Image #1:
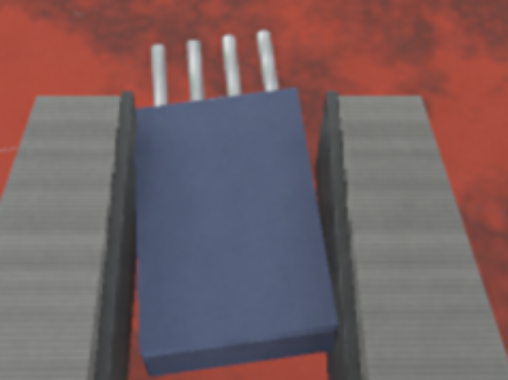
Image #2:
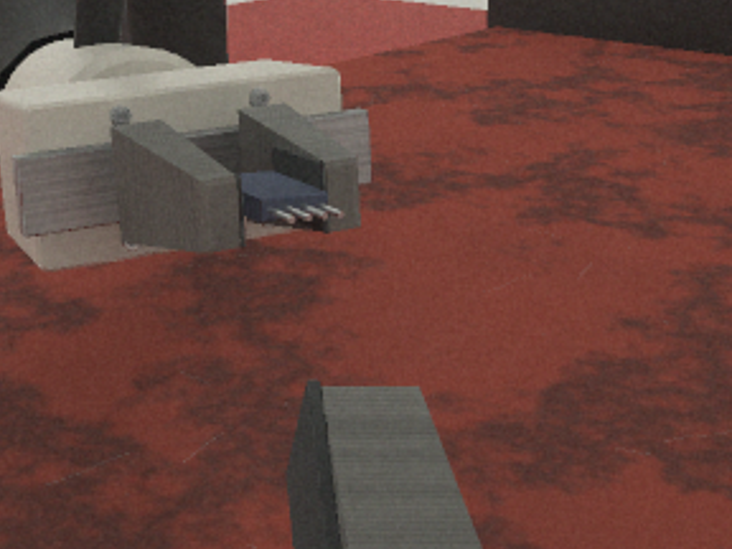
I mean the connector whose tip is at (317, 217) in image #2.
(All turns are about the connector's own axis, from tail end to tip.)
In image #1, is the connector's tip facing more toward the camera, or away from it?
away
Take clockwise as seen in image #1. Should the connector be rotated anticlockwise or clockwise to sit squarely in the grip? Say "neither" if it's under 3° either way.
clockwise
